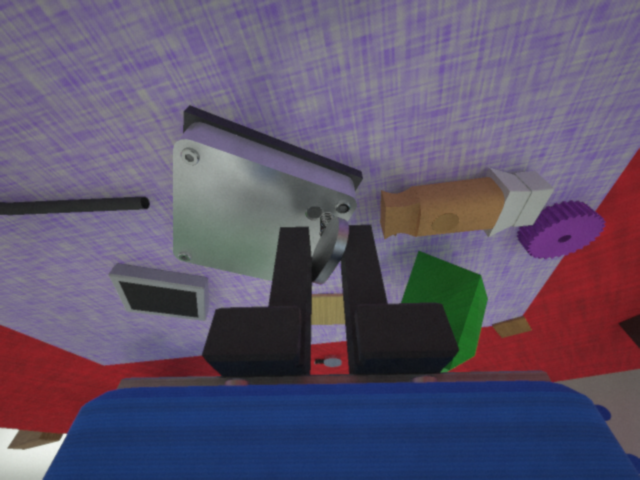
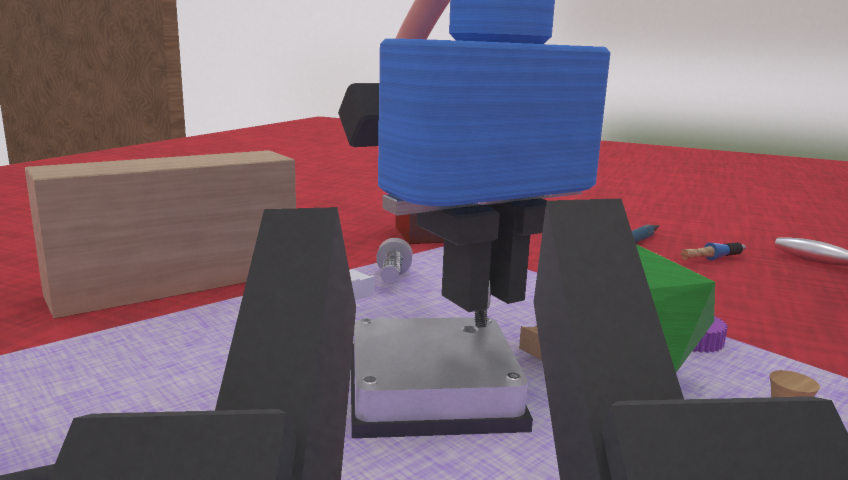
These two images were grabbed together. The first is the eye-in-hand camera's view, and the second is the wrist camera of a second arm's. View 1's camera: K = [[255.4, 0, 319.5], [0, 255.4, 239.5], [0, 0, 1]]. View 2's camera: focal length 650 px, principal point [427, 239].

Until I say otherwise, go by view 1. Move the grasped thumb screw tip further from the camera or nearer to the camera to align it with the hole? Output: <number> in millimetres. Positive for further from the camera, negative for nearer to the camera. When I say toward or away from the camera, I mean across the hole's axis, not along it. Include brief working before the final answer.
View 1: tip at [327, 217], hole at [314, 213]
View 2: tip at [480, 325], hole at [470, 329]
Let g be the gap along the axis, d the offset away from view 1's camera, and s the offset to the right in view 1
s ≈ 5.1 mm
In view 1 it looks 1.5 mm out along the axis: 0.65 g + 0.76 d - 0.03 s = 1.5
In view 2 it looks 1.9 mm out along the axis: 0.91 g - 0.34 d + 0.24 s = 1.9
Solving: g = 1.2 mm, d = 1.2 mm
=> -1.2
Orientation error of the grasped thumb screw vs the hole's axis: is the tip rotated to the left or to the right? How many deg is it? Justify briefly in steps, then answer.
Tip at [327, 217]
20 mm back along its center line: [327, 253]
If it were straight, that would be at [328, 255]
The difference has a component of 1.4 px to the left
At about 2.89 px/mm, that's 1.4 / 2.89 = 0.5 mm
Its rear end leans asin(0.5 / 20) = 1° that way, so its tip points to the right
=> right, 1 degree
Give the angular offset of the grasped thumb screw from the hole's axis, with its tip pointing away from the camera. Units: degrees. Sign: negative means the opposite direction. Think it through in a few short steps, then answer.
If it were straight, the grasped thumb screw would be seen about 41° from end-on
It's seen about 38° from end-on
Its rear end leans 41 - 38 = 3° nearer to the camera, so its tip points further from the camera
=> 3
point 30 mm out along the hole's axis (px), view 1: [313, 274]
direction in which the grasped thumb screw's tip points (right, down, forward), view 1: [0.02, -0.68, 0.74]
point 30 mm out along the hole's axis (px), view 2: [473, 267]
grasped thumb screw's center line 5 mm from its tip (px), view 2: [480, 315]
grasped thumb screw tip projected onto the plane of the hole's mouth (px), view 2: [480, 328]
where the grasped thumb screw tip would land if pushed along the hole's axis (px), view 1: [327, 215]
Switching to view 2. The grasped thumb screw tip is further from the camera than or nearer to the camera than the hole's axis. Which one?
further
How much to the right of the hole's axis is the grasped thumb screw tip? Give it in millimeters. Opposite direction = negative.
4.8
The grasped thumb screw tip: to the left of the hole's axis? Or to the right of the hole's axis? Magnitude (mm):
right, 4.8 mm
